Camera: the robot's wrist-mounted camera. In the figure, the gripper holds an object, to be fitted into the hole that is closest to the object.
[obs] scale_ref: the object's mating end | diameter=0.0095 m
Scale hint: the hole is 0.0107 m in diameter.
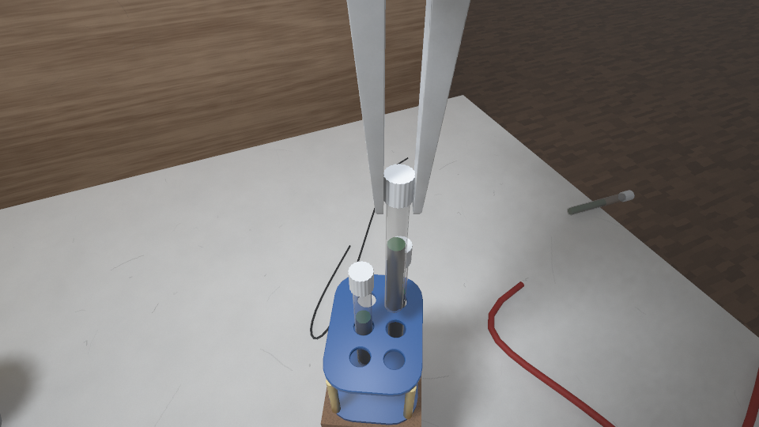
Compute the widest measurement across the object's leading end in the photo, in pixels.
16 px
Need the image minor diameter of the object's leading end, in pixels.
14 px
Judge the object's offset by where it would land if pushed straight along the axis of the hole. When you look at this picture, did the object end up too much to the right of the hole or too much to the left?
left
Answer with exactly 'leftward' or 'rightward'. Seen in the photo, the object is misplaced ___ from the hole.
leftward
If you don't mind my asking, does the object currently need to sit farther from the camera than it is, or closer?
closer
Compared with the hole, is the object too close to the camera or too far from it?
Too far
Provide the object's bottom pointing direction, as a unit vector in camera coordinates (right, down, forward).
[0.00, 0.71, 0.70]
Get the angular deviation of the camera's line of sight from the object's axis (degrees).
33 degrees
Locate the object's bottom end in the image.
(393, 305)
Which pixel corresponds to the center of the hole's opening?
(395, 328)
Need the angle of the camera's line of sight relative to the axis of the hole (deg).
30 degrees
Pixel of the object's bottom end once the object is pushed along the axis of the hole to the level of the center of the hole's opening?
(392, 323)
